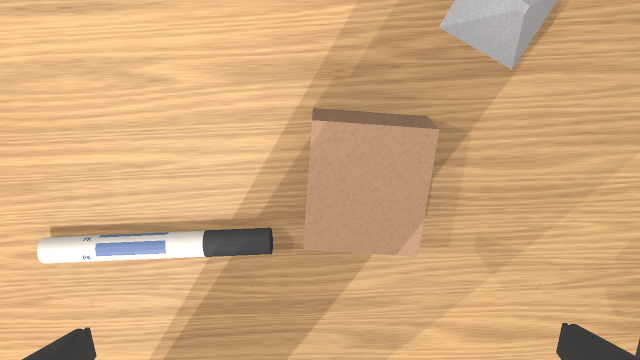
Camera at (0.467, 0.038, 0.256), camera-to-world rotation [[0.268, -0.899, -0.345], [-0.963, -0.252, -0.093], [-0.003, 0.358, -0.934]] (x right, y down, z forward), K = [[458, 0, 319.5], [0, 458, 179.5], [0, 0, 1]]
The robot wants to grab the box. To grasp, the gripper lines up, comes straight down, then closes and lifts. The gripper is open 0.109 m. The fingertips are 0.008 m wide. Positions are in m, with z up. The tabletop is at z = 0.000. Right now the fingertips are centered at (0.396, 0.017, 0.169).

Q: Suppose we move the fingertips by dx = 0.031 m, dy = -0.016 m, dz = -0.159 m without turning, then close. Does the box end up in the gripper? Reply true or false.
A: false

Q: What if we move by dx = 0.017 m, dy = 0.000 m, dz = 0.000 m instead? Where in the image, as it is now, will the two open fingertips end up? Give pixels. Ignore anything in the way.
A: (101, 283) and (592, 278)

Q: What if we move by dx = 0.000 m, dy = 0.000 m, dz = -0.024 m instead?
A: (132, 284) and (517, 281)

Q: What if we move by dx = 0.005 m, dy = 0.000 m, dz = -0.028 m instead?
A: (140, 260) and (520, 256)

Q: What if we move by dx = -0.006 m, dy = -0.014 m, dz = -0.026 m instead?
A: (180, 306) and (550, 302)

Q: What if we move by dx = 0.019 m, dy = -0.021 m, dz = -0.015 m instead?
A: (211, 260) and (639, 256)
